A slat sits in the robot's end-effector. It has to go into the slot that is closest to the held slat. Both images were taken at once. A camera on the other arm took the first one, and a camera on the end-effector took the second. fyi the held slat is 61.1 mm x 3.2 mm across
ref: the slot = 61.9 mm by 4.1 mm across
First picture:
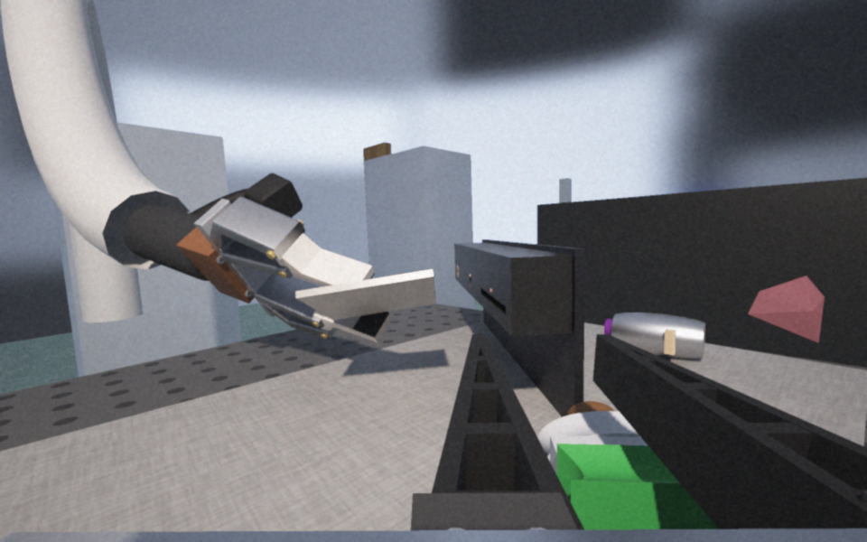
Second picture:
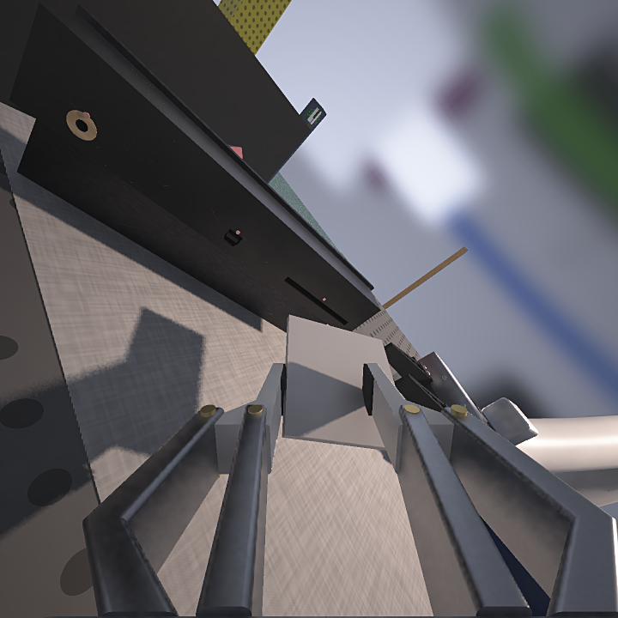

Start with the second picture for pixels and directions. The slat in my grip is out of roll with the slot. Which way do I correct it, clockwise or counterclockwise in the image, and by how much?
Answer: Clockwise, by 23°.
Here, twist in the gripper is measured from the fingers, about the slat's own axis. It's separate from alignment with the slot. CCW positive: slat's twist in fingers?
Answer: -23°
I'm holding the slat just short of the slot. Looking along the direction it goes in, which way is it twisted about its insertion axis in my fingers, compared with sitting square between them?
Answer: Clockwise
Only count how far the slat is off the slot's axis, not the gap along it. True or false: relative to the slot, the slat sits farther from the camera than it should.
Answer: False
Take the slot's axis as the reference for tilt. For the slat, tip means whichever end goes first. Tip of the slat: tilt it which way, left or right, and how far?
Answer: 7° to the left
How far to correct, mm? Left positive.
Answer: 6.6 mm
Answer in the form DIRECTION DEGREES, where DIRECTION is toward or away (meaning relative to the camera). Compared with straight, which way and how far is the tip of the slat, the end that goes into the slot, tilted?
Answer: toward 2
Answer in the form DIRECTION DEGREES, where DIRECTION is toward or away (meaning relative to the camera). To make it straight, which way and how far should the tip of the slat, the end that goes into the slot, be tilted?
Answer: away 2
